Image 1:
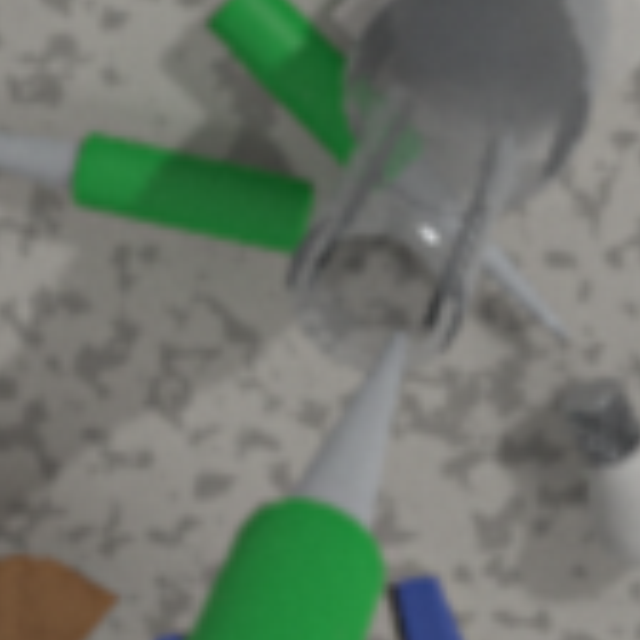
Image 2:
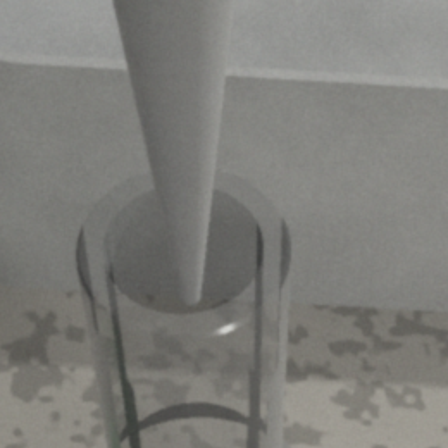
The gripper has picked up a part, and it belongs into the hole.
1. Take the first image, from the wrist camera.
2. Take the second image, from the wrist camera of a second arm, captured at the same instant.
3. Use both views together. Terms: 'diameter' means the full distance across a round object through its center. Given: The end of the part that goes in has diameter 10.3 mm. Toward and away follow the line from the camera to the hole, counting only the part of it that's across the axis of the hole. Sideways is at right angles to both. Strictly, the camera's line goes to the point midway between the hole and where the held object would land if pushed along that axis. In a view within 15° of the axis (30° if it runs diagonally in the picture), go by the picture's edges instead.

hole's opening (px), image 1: (374, 295)
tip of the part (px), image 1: (399, 338)
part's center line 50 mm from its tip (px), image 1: (305, 573)
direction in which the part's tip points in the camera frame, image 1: [0.09, -0.38, 0.92]
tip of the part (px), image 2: (189, 296)
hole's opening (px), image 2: (182, 247)
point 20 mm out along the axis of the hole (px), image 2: (174, 117)
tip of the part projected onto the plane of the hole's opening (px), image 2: (189, 297)
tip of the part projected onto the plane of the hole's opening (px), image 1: (400, 337)
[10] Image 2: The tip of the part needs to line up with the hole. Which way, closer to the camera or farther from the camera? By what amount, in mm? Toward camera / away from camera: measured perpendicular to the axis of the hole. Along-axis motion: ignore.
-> farther, 6 mm
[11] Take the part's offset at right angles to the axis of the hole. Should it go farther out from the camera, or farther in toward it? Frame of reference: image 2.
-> Farther out from the camera, 6 mm.
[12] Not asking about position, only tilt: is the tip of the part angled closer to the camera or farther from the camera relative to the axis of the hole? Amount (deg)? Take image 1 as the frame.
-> 0.0 deg
